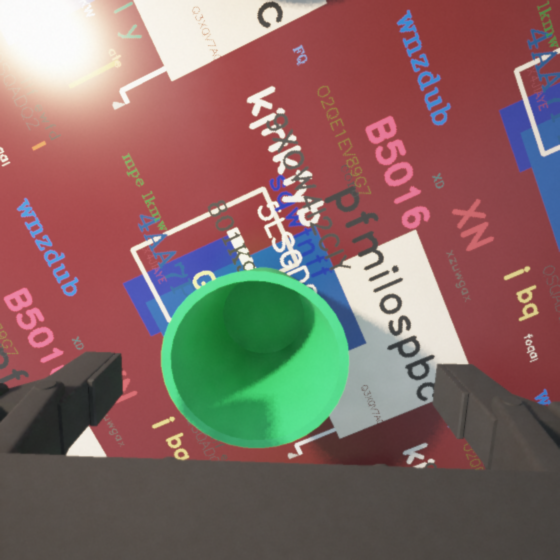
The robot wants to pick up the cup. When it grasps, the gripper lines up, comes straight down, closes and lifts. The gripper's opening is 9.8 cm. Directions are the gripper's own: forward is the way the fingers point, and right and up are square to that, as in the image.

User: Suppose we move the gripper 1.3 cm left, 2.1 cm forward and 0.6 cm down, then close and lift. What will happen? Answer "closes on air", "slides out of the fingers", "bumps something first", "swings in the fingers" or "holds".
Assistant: closes on air

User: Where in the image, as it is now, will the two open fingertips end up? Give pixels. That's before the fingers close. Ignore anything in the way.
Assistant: (108, 363) and (375, 372)

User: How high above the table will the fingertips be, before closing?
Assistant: 7.7 cm

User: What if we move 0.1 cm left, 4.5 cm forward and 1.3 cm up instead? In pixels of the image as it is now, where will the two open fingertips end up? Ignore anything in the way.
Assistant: (159, 299) and (396, 307)

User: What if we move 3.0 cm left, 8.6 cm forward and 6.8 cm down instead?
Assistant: (131, 423) and (311, 429)

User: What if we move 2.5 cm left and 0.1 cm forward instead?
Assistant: (47, 369) and (355, 379)

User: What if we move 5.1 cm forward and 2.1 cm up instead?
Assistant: (165, 277) and (397, 284)

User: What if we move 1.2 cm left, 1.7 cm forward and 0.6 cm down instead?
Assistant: (106, 366) and (380, 375)
